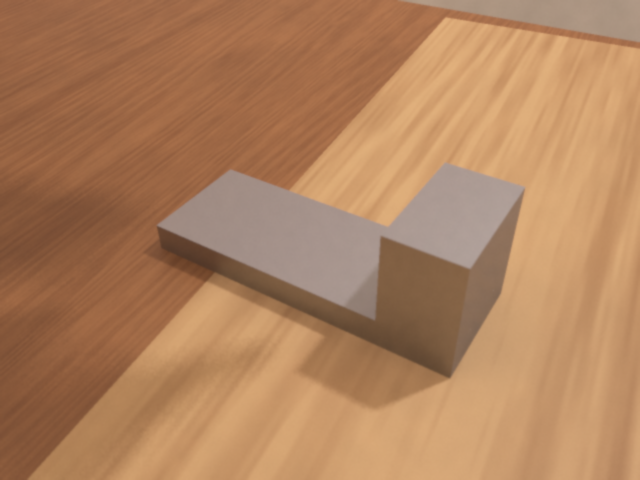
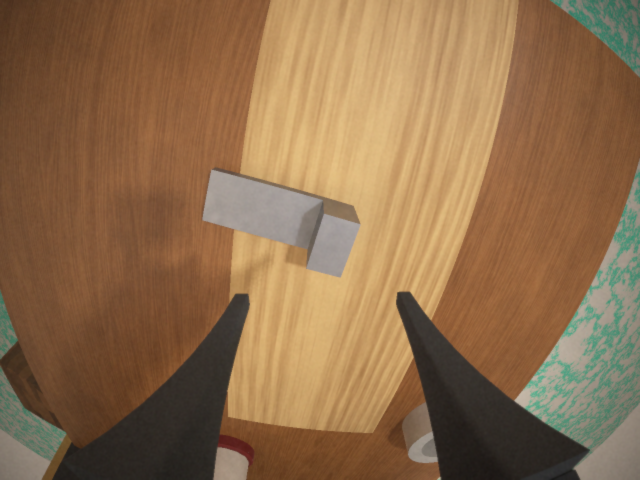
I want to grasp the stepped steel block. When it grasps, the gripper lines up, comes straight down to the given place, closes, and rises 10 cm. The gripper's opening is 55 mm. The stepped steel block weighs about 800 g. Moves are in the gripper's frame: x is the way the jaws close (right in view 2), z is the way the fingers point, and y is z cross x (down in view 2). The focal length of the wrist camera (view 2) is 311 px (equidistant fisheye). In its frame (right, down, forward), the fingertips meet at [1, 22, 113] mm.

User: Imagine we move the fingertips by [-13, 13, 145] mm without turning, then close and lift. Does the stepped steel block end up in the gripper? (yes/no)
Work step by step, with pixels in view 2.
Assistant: Open fingertips: [269, 212] and [337, 211]
Their height above the table: 10 mm
Way in: a finger hits the stepped steel block at [341, 230].
Answer: no
